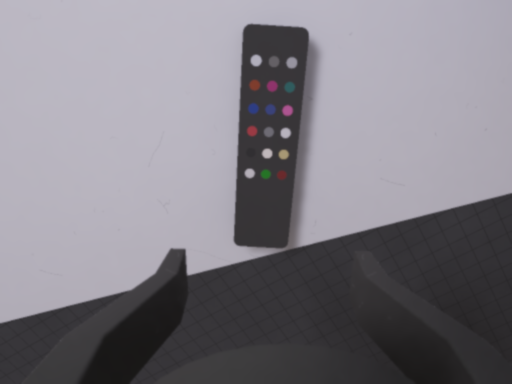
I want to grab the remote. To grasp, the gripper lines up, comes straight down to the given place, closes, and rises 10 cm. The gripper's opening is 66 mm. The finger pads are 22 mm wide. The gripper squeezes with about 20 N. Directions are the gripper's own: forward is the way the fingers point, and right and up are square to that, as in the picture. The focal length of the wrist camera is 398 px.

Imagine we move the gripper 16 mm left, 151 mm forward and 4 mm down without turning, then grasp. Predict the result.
A finger hits the remote on the way in.
